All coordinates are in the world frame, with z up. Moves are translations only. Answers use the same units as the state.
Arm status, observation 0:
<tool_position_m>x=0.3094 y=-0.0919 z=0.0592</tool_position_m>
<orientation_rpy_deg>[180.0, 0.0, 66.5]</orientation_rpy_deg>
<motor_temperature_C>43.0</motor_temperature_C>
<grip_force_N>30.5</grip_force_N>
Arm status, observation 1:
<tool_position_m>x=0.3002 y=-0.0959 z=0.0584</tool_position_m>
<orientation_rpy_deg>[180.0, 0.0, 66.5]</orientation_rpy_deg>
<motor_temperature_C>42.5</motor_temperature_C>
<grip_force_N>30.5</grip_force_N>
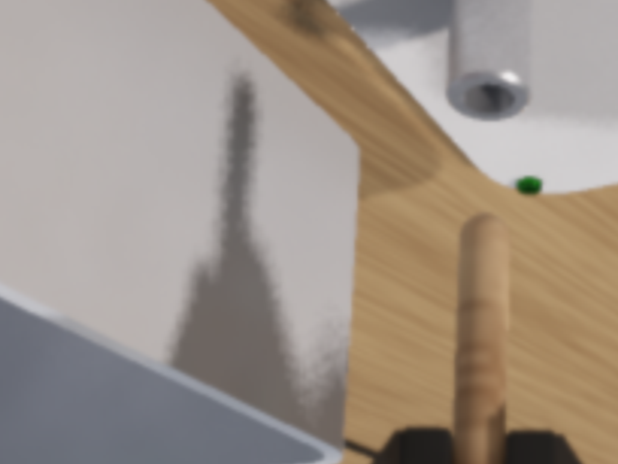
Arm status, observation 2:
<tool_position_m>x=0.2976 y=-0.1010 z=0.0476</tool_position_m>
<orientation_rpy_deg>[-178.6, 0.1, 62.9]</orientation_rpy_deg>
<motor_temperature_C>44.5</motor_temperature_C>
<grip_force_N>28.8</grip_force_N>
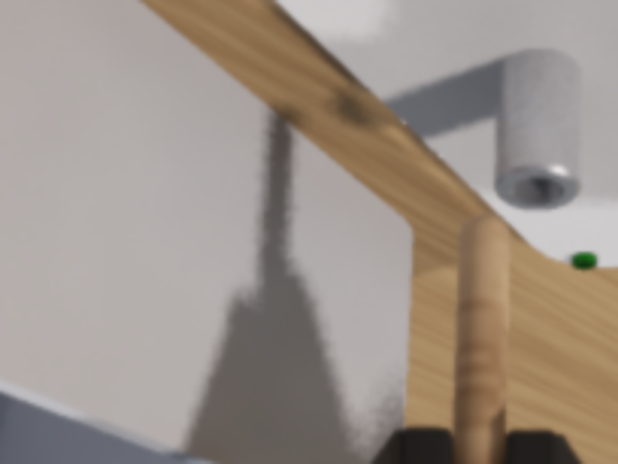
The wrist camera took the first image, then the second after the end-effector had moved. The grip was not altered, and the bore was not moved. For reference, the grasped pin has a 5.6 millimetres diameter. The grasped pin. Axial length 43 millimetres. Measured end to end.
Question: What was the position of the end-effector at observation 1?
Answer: x=0.3002 y=-0.0959 z=0.0584
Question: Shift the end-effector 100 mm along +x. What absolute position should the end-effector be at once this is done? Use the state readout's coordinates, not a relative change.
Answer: x=0.3976 y=-0.1010 z=0.0476
